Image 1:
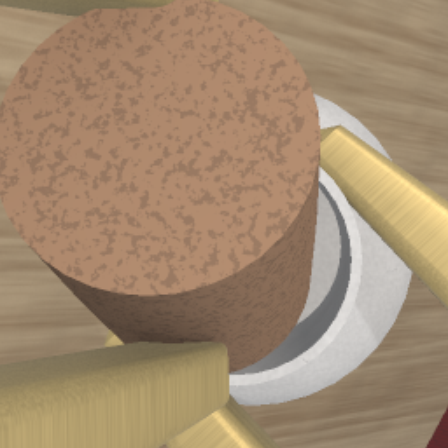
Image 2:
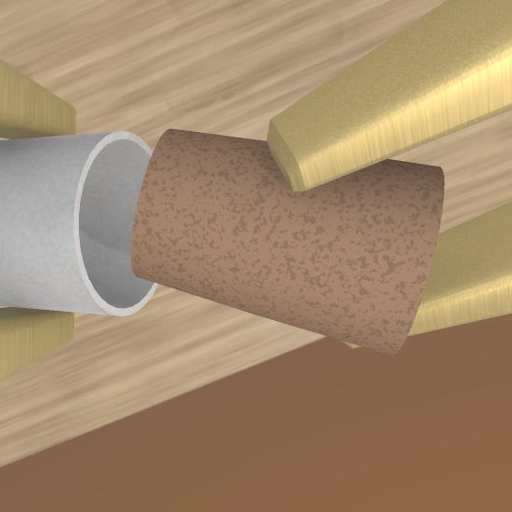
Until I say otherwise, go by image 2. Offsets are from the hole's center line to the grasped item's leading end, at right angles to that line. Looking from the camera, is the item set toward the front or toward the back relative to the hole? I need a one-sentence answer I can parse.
It is set toward the back.

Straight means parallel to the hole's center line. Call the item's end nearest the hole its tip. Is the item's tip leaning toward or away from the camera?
It's leaning toward the camera.

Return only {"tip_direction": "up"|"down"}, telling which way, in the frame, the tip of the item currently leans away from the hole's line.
{"tip_direction": "up"}

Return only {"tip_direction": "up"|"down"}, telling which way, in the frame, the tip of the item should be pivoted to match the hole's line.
{"tip_direction": "down"}

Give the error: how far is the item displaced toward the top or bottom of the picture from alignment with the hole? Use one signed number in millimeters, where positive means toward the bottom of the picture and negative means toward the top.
-3.6 mm

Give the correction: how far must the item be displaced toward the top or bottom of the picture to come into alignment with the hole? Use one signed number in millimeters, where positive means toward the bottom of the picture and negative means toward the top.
+3.6 mm
